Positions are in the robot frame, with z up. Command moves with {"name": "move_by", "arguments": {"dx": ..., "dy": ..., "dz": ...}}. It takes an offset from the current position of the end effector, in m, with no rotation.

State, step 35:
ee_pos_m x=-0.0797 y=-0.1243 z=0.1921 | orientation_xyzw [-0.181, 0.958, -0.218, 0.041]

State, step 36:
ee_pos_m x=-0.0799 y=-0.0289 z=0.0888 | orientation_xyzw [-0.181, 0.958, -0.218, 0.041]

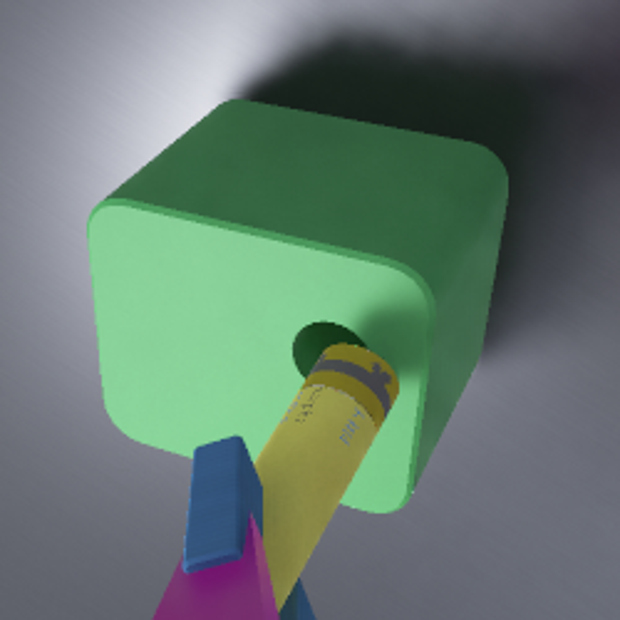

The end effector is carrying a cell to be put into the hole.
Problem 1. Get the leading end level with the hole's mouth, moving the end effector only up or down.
{"name": "move_by", "arguments": {"dx": 0.0000, "dy": 0.0000, "dz": -0.0061}}

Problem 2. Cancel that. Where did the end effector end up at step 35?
x=-0.0797 y=-0.1243 z=0.1921

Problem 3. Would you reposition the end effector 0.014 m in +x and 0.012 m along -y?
{"name": "move_by", "arguments": {"dx": 0.0140, "dy": -0.0120, "dz": 0.0000}}
